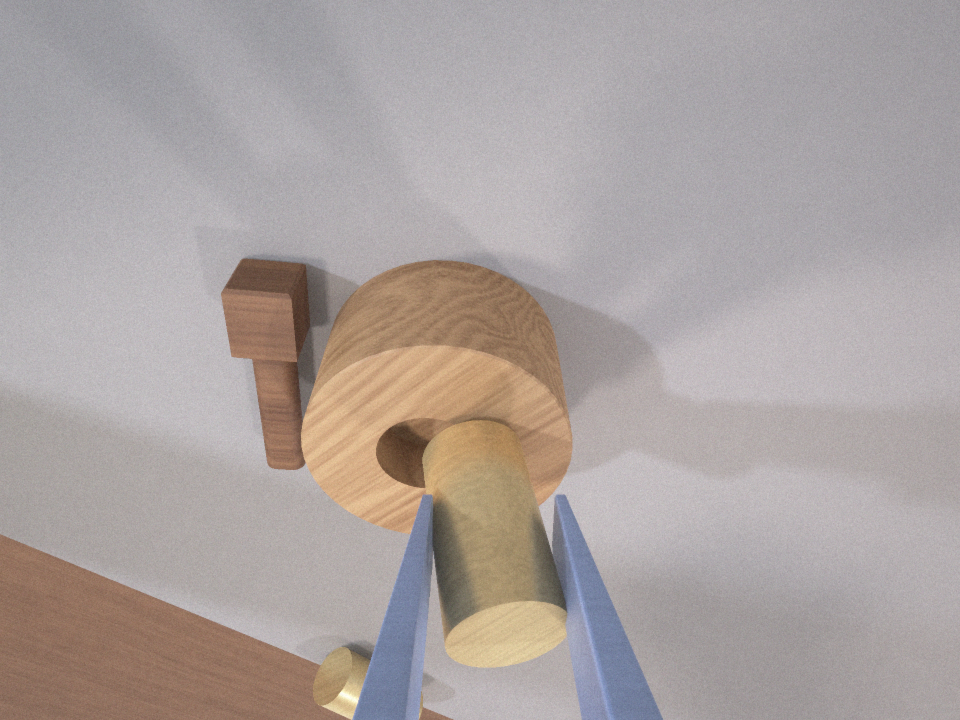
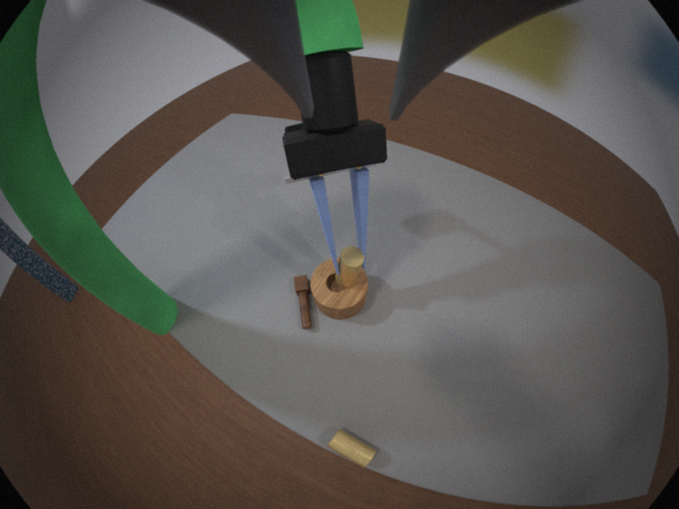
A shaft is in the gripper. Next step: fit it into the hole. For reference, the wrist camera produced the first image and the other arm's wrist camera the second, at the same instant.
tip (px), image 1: [472, 455]
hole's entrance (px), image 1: [426, 454]
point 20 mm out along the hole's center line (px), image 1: [421, 513]
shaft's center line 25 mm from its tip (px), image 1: [488, 533]
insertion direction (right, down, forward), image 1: [-0.01, -0.61, 0.79]
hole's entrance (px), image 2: [336, 282]
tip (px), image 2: [345, 277]
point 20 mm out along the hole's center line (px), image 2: [336, 275]
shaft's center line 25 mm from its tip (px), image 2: [348, 268]
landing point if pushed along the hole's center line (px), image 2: [345, 278]
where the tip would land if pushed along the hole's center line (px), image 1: [472, 449]
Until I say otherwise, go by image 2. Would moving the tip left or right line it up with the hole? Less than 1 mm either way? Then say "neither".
left
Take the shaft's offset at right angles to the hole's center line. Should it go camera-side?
Yes.
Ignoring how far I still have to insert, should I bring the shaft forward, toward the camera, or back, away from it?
I should bring it forward.
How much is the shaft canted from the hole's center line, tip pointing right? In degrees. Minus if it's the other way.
-9
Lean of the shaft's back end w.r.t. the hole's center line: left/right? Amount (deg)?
9° right
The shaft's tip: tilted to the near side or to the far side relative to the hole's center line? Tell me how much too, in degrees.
0°
